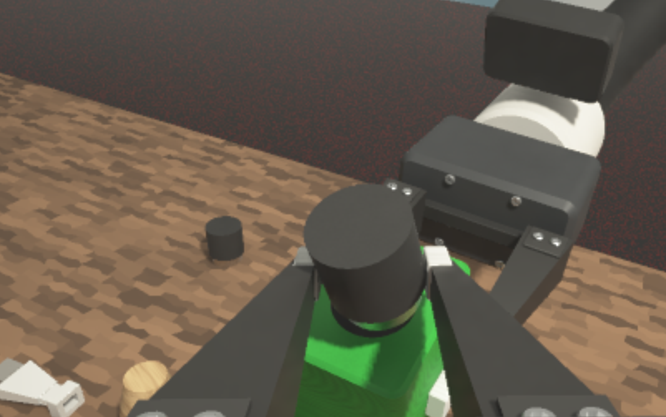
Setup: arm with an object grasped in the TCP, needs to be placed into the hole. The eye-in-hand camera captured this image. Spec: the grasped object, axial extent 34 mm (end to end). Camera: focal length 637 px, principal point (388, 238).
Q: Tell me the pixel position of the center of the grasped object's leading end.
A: (382, 296)

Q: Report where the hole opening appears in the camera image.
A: (373, 300)

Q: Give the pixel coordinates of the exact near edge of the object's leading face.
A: (384, 329)

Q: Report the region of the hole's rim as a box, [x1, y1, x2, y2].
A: [330, 266, 417, 337]

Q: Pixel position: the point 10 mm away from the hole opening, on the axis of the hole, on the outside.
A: (372, 281)

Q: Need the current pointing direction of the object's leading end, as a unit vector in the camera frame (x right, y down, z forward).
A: [0.19, 0.64, 0.75]

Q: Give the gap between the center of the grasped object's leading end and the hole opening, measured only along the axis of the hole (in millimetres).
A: 12 mm

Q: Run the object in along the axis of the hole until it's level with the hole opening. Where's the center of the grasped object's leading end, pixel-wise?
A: (383, 319)

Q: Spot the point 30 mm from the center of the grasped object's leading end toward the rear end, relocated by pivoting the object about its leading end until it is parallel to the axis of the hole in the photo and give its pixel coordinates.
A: (378, 230)

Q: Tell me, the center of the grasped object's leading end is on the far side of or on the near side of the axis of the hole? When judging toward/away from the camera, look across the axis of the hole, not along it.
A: near side

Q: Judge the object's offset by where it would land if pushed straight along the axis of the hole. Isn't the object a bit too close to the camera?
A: Yes

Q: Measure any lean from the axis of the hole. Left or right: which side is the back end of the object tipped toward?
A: Left

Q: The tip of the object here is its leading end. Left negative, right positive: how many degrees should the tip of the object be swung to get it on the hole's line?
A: -9.4°
